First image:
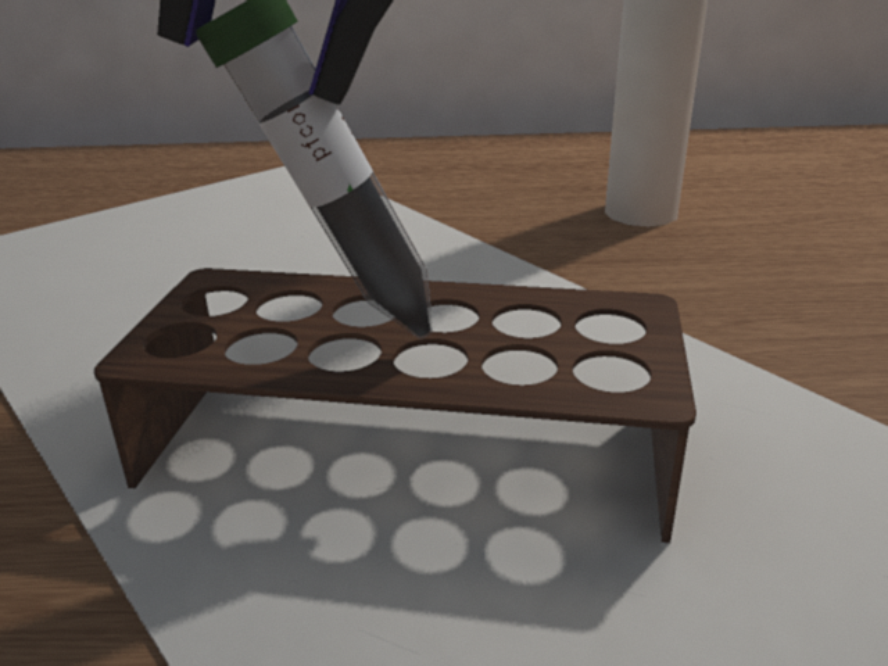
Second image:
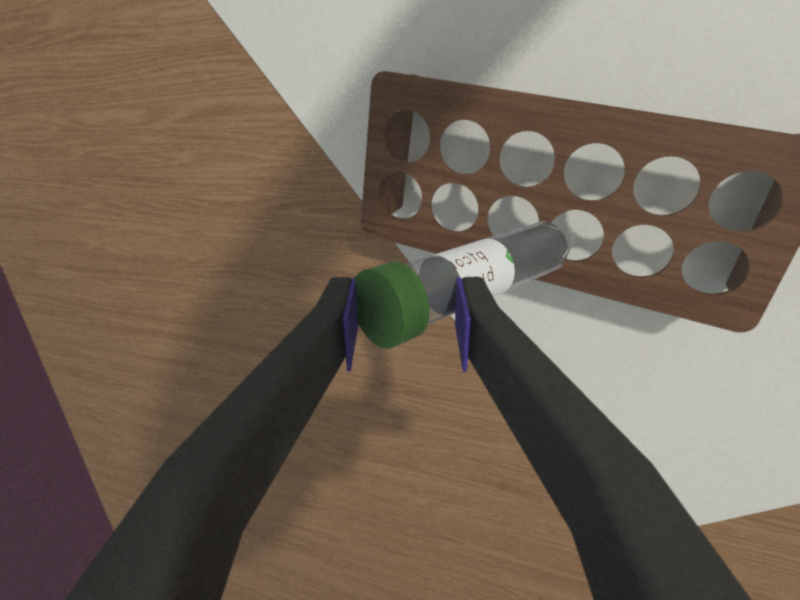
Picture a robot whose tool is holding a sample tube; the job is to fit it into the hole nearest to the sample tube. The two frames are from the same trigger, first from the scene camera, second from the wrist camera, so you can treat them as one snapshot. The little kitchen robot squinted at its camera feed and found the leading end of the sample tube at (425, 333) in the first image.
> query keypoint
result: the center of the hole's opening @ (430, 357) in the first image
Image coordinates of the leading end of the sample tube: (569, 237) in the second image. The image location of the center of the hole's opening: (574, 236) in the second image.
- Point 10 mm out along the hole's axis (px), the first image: (429, 332)
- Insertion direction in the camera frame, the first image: [0.02, 0.87, 0.50]
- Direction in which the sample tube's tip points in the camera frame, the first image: [0.45, 0.79, 0.41]
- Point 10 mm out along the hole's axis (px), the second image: (572, 242)
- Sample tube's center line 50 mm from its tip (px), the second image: (502, 262)
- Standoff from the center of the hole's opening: 8.2 mm
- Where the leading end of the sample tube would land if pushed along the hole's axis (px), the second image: (571, 232)
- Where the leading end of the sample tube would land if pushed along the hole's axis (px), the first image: (426, 354)

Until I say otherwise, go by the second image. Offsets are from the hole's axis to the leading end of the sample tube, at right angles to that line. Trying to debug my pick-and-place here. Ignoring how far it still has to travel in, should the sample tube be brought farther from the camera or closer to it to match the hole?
Farther

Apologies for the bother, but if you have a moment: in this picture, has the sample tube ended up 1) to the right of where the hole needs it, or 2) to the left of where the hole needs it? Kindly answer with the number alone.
2

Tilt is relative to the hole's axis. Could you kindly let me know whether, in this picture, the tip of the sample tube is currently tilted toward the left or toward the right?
The tip is tilted toward the right.

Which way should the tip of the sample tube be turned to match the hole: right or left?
Left
